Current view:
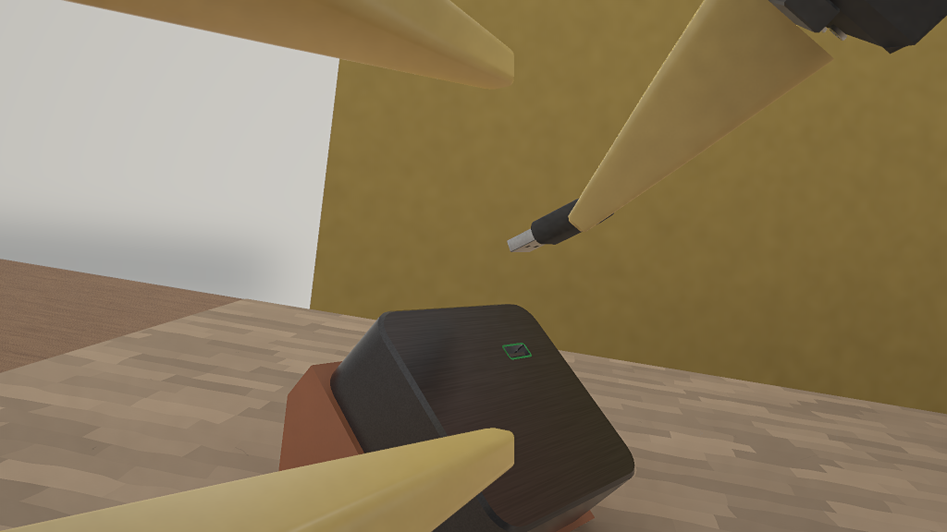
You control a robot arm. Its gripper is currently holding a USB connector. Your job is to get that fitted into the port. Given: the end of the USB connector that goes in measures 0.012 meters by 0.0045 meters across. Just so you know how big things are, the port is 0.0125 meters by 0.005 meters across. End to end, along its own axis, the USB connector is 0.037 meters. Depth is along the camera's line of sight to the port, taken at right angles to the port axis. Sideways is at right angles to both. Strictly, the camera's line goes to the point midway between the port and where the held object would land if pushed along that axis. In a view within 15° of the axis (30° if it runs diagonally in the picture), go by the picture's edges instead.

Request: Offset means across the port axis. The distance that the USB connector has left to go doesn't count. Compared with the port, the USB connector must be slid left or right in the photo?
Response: Right

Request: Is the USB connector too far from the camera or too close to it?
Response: Too far from the camera, by 11.2 mm.

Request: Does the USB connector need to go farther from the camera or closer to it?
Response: Closer to the camera, by 11.2 mm.

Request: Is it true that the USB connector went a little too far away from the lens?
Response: Yes

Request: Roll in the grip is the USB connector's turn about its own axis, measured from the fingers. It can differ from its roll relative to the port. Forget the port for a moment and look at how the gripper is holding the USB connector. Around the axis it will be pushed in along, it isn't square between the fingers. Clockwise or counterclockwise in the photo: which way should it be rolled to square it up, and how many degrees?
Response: counterclockwise, 26 degrees

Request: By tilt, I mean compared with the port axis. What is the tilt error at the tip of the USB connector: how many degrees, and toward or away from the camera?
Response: 8° away from the camera

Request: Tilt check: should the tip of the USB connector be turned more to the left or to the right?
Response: right
